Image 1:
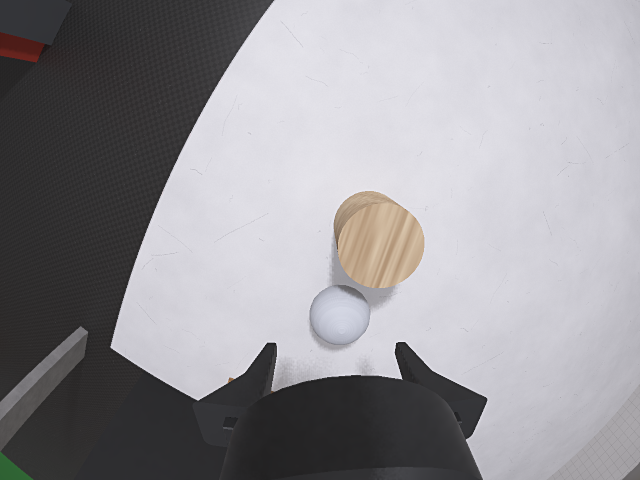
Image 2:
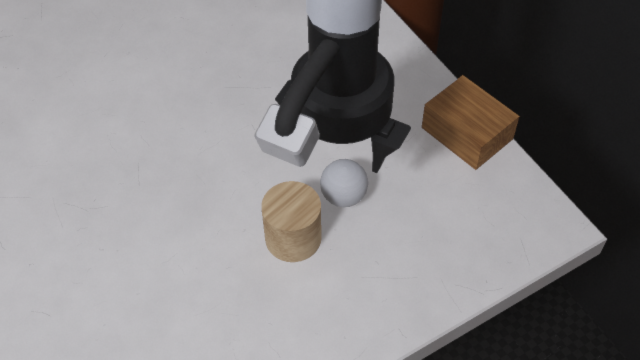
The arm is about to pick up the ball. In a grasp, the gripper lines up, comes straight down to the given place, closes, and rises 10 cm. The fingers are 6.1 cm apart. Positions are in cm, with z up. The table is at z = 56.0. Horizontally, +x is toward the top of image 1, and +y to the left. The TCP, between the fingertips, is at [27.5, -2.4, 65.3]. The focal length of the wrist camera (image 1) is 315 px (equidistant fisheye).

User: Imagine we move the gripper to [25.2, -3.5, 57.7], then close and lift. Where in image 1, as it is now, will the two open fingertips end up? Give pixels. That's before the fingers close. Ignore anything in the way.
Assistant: [305, 314] and [384, 314]

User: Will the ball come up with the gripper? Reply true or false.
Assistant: true
